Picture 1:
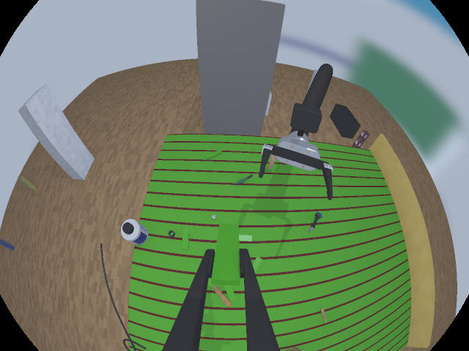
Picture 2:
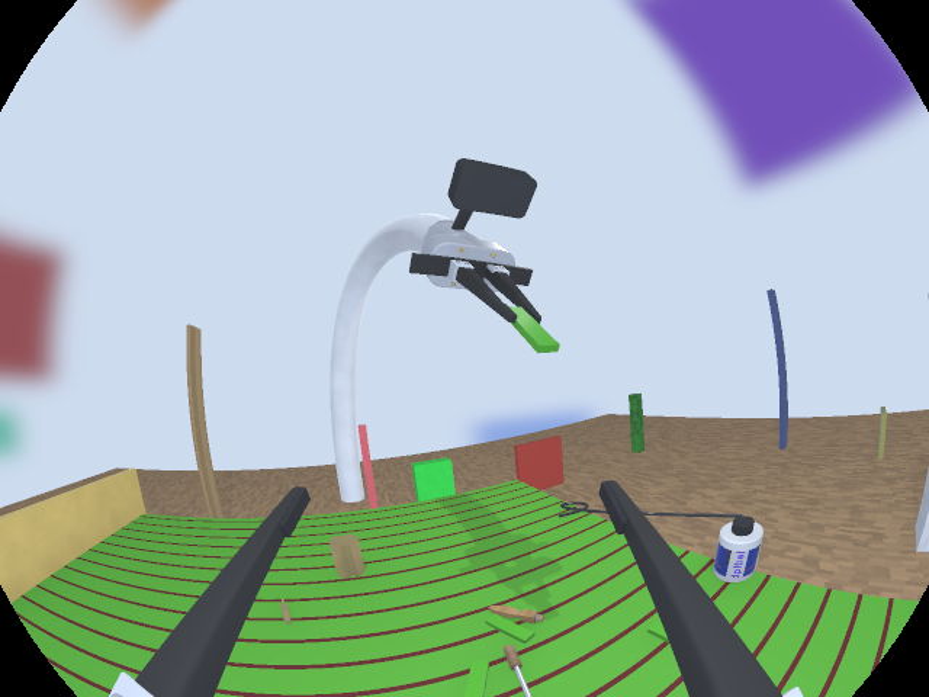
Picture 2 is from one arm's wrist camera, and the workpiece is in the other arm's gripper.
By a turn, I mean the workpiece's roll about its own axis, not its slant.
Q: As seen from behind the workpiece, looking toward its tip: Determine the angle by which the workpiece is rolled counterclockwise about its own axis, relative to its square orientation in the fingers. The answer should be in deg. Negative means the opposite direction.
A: -4.7
